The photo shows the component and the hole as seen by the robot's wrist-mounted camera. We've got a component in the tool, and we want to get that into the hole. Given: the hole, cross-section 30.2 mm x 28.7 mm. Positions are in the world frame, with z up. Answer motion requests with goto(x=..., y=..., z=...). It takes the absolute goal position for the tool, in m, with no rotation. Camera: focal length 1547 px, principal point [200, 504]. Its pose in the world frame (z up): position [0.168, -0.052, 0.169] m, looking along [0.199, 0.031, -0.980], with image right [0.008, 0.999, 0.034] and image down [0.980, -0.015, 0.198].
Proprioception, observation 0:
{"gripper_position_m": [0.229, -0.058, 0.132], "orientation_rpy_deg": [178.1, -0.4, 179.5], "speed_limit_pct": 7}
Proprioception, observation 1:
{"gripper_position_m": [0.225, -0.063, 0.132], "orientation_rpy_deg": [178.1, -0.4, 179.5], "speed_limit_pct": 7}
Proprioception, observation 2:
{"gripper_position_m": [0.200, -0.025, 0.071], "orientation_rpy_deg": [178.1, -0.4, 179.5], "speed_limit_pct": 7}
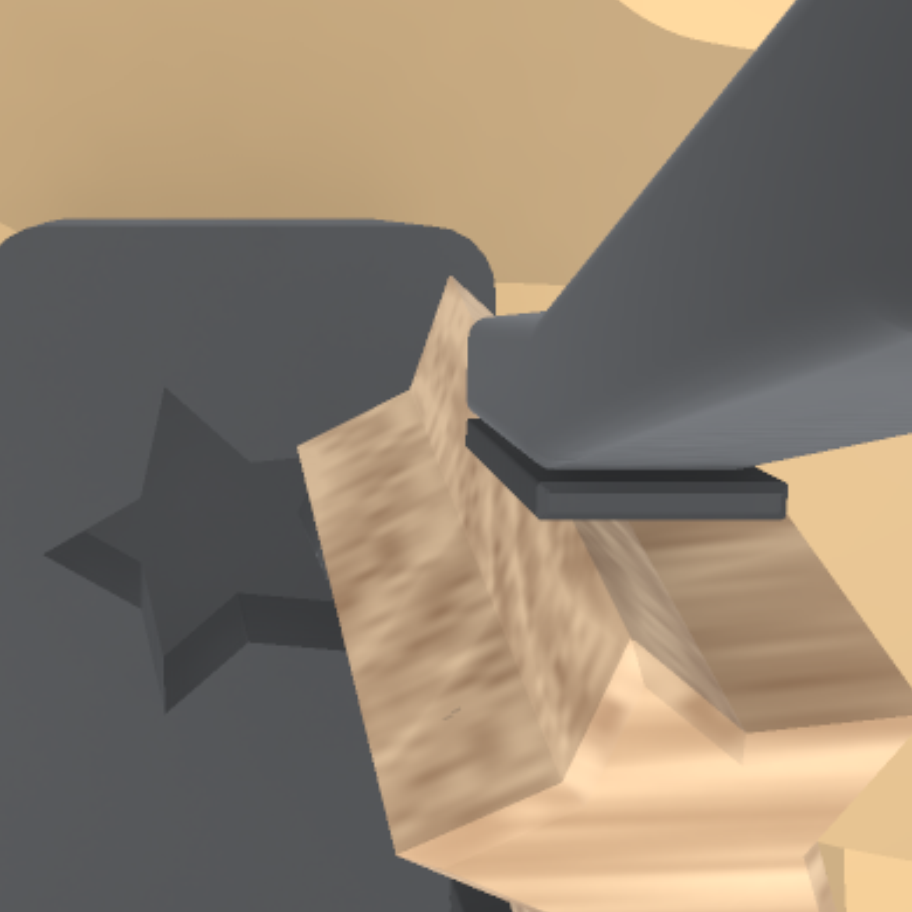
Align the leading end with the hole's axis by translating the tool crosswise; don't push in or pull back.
goto(x=0.212, y=-0.046, z=0.071)

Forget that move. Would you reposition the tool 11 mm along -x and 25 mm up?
goto(x=0.189, y=-0.025, z=0.096)
